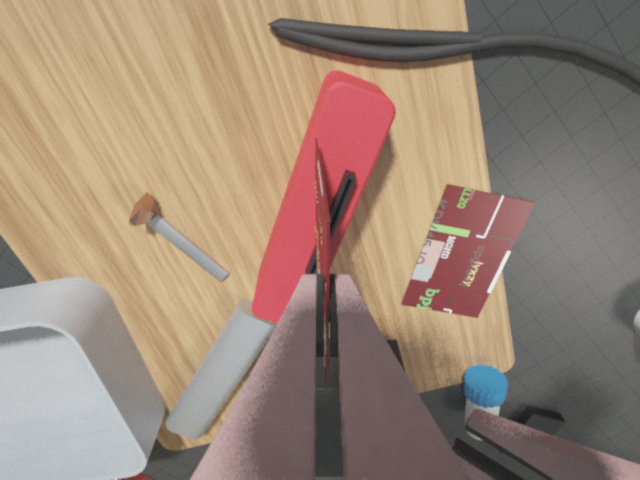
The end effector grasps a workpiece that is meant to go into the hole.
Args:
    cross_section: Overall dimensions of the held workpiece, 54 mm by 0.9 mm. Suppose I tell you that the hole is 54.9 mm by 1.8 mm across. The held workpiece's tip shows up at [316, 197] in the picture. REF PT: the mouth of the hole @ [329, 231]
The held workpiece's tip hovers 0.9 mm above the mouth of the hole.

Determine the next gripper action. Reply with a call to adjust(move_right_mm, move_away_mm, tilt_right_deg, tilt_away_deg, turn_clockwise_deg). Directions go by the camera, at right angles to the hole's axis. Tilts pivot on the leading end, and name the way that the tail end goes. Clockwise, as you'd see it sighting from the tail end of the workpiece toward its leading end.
adjust(4.9, 18.1, -1, 1, 20)
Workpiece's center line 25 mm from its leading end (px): [318, 219]
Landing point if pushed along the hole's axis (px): [316, 196]
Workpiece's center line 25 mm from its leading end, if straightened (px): [317, 221]
